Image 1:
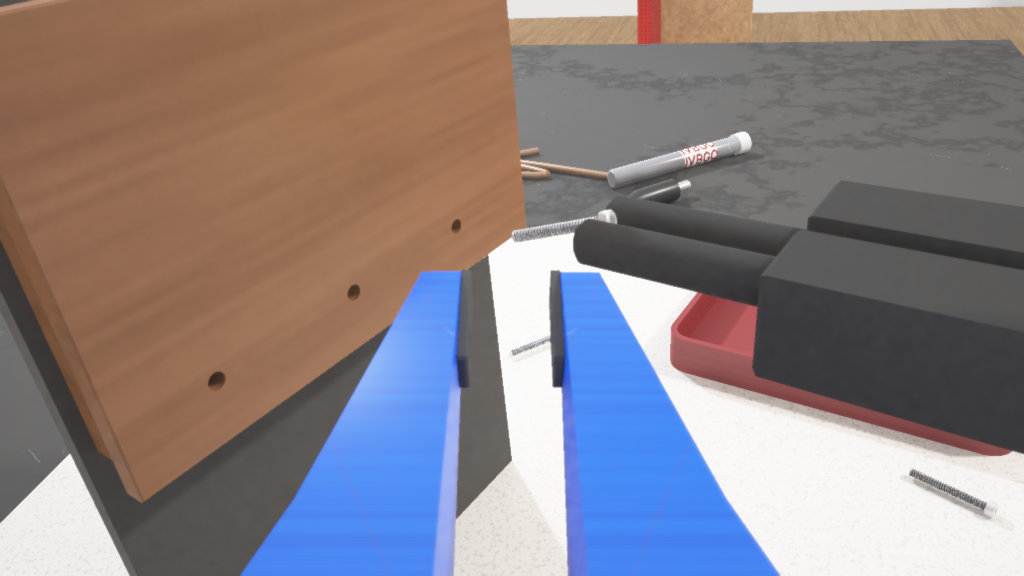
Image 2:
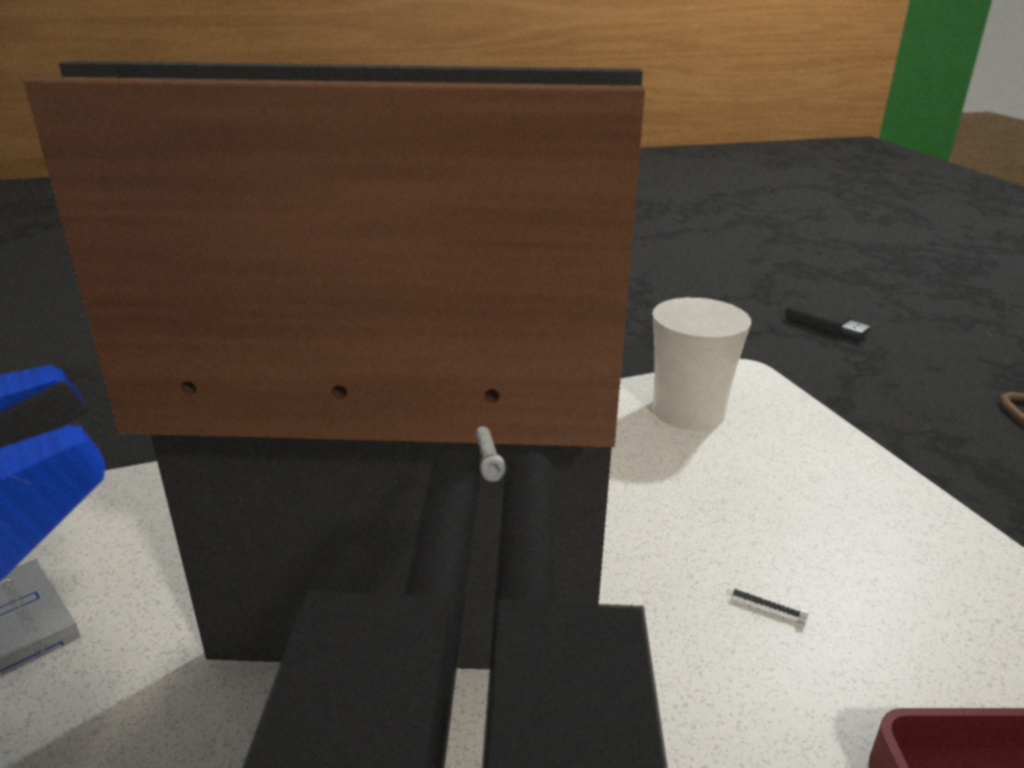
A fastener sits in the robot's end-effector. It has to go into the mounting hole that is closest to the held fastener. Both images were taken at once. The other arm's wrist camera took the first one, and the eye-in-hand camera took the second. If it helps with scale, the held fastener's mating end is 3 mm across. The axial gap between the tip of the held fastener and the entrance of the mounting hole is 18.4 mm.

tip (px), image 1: (514, 236)
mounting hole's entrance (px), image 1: (456, 226)
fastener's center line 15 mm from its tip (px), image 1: (570, 227)
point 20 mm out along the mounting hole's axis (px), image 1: (523, 242)
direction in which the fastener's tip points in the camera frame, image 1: [-0.83, 0.11, 0.55]
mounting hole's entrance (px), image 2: (491, 396)
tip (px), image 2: (482, 433)
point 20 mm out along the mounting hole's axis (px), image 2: (486, 443)
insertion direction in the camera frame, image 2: [0.04, -0.48, 0.88]
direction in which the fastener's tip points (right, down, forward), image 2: [-0.11, -0.20, 0.97]
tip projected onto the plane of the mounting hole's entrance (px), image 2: (488, 390)
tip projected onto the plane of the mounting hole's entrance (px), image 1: (453, 222)

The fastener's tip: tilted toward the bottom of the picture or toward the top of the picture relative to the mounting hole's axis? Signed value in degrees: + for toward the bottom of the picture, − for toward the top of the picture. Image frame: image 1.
19

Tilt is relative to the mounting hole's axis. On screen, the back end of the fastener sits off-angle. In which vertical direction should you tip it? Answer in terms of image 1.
Down

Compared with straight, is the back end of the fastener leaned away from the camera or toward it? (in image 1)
Toward the camera

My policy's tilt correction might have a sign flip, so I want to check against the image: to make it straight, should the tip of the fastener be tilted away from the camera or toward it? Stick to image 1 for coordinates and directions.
The tip should be tilted toward the camera.

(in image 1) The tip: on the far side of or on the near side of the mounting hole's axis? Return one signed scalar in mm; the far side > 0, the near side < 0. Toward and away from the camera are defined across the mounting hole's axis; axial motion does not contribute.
-1.5

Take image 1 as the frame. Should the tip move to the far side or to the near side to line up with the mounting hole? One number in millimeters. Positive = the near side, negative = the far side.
-1.5

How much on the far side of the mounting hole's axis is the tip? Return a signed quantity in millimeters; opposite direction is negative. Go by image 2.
-1.3

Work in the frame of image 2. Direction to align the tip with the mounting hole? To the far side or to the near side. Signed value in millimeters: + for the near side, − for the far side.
-1.3
